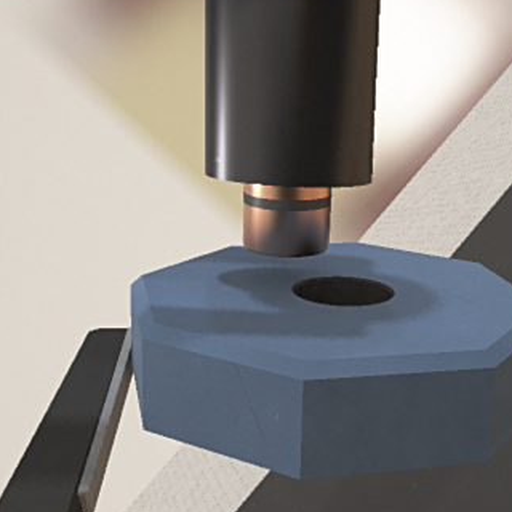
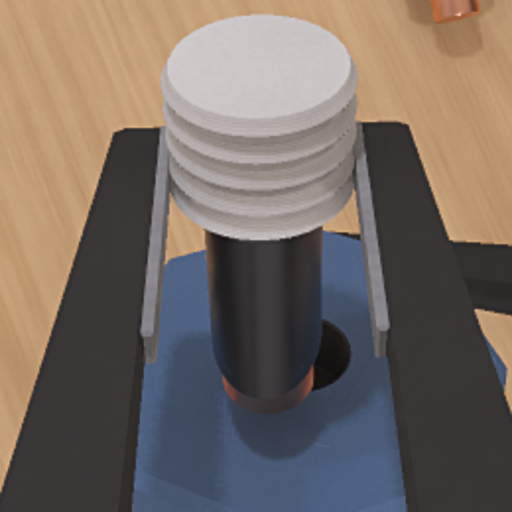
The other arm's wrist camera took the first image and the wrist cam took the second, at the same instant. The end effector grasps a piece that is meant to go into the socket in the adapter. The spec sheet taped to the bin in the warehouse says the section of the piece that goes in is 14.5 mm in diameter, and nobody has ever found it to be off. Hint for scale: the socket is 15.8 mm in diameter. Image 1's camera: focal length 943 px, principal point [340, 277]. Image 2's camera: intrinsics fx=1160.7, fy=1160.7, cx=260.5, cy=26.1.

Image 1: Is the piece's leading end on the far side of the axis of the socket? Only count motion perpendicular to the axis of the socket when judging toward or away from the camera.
yes
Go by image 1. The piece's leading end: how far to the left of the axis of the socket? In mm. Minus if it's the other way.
9.6
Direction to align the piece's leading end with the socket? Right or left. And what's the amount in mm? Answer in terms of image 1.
right, 9.6 mm
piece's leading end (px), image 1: [286, 246]
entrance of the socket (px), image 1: [343, 290]
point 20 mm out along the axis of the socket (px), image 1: [348, 168]
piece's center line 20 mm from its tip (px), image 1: [289, 126]
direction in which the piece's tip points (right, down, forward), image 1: [-0.04, 0.96, 0.27]
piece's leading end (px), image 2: [268, 378]
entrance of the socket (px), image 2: [301, 352]
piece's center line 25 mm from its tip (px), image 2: [264, 263]
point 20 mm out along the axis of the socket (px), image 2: [300, 264]
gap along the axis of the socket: 5.3 mm
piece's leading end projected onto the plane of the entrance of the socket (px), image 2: [269, 401]
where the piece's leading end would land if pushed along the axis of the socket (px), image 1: [285, 277]
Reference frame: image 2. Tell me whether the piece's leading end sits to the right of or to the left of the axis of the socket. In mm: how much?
left, 5.5 mm
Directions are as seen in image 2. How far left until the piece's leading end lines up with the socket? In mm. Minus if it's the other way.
-5.5
